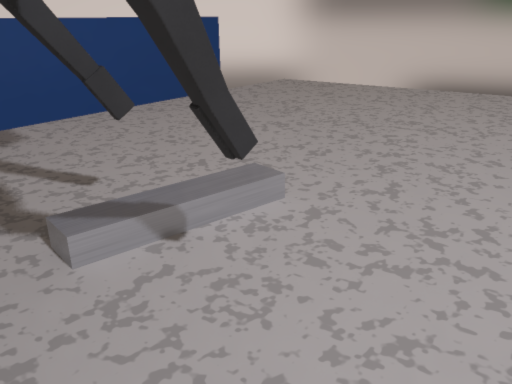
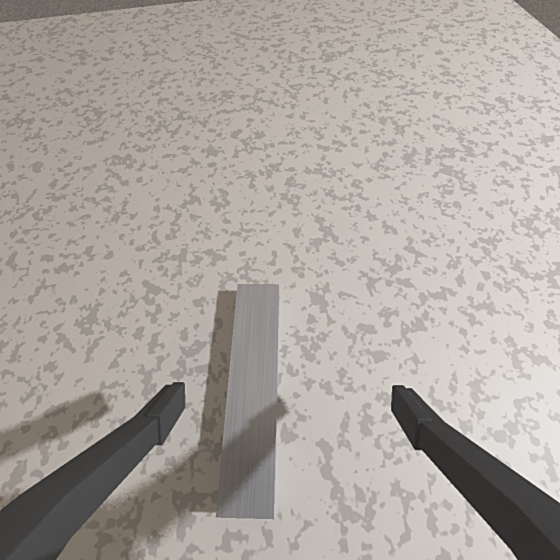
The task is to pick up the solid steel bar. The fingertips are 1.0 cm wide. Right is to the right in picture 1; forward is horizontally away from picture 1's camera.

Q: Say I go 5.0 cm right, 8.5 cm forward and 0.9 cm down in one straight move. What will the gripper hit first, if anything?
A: Nothing
